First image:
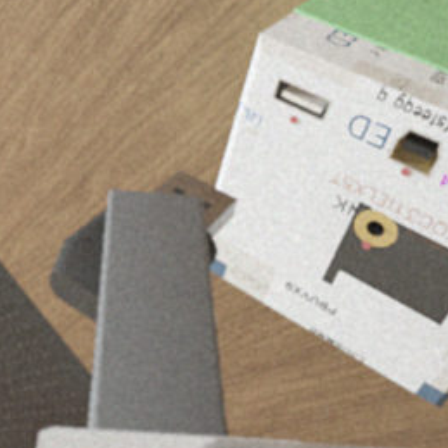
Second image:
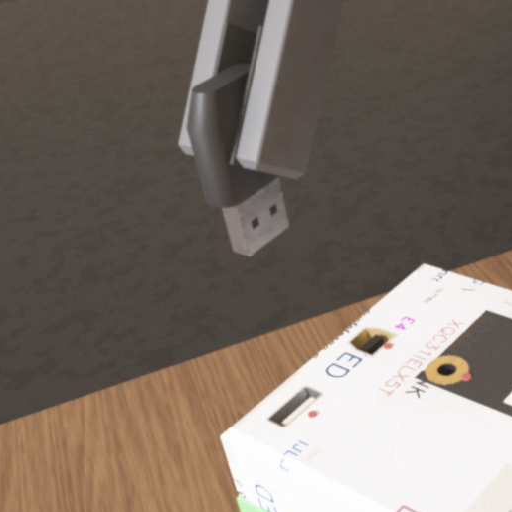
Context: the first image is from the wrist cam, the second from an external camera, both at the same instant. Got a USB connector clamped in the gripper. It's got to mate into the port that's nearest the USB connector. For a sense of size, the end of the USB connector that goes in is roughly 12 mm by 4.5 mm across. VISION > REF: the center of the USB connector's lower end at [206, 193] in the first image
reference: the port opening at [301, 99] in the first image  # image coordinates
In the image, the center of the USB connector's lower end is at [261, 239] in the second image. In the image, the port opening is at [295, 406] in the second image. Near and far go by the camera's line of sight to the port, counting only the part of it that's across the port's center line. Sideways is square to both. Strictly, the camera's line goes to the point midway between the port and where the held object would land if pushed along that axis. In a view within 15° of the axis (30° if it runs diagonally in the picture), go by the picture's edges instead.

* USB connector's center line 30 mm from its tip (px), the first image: [99, 289]
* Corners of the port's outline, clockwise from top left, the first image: [279, 78], [330, 101], [322, 120], [273, 97]
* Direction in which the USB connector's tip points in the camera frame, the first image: [0.57, -0.46, 0.68]
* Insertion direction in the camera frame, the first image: [0.57, -0.46, 0.68]
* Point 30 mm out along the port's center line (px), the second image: [267, 294]
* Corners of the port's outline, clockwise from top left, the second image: [267, 419], [305, 386], [321, 393], [283, 427]
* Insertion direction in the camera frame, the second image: [0.15, 0.83, 0.54]
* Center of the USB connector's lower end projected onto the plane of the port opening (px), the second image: [302, 404]
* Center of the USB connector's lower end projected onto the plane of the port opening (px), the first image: [304, 105]
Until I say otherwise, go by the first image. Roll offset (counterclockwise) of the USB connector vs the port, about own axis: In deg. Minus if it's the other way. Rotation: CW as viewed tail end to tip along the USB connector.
+3
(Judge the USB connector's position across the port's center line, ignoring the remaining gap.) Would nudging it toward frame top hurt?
No
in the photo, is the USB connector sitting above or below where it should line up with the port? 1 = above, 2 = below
2
